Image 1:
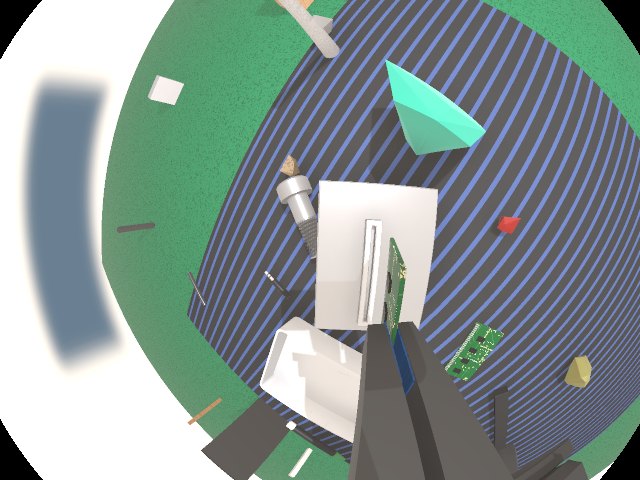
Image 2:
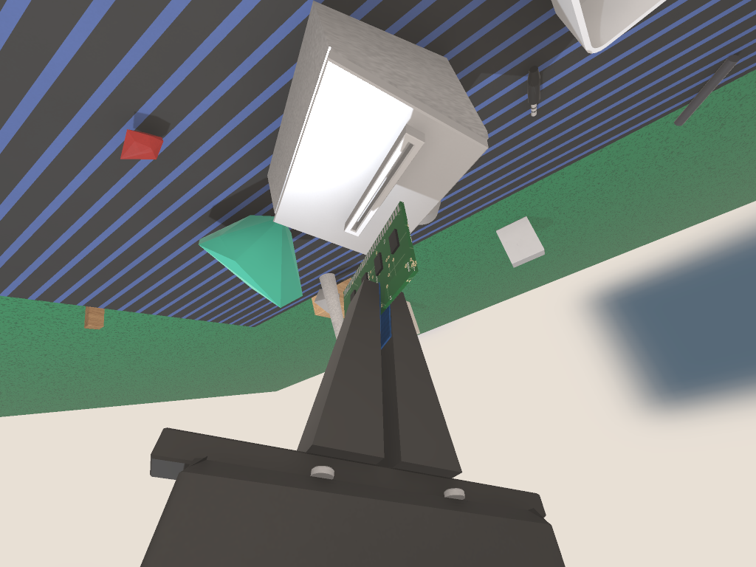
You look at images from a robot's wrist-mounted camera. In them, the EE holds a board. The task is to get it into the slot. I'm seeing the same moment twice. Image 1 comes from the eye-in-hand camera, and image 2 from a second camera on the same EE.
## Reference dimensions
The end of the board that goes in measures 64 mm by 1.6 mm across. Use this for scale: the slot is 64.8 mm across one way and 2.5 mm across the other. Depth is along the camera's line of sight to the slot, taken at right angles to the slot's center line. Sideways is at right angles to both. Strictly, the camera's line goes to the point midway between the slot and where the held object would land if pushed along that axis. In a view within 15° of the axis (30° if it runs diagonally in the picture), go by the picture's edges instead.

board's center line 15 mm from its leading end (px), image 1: (387, 321)
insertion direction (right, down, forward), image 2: [0.07, -0.84, 0.54]
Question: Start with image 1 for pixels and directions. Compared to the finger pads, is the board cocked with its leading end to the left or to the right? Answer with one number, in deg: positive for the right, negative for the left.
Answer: 11
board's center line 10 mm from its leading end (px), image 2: (370, 271)
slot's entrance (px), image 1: (370, 277)
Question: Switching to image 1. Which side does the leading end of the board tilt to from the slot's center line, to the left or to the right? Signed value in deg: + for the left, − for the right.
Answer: -10
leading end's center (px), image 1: (385, 303)
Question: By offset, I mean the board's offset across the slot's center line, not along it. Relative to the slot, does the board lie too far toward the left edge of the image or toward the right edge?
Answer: It lies too far toward the right edge.
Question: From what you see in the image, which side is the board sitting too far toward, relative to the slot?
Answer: The right
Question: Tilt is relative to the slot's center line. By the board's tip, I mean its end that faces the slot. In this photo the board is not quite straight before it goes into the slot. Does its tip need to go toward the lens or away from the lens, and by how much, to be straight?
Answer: Away from the lens, 2°
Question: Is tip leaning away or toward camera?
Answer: toward
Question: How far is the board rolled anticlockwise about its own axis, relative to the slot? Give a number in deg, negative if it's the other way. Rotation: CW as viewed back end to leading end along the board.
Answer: 2
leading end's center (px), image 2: (368, 253)
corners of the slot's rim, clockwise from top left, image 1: (372, 226), (376, 227), (366, 321), (363, 321)
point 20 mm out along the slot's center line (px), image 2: (375, 222)
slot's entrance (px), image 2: (378, 194)
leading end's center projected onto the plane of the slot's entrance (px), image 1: (372, 276)
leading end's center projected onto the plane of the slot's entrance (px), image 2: (375, 194)
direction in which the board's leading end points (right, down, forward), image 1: [0.19, -0.27, 0.94]
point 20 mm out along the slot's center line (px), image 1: (375, 289)
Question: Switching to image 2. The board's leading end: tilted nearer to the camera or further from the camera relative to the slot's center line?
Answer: further
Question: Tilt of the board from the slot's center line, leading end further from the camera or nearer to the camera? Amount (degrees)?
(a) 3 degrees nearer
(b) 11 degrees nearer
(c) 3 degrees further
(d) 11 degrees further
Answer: c
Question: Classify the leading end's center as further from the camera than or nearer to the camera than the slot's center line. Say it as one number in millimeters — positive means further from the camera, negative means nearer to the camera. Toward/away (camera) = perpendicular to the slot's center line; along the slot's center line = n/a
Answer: 0
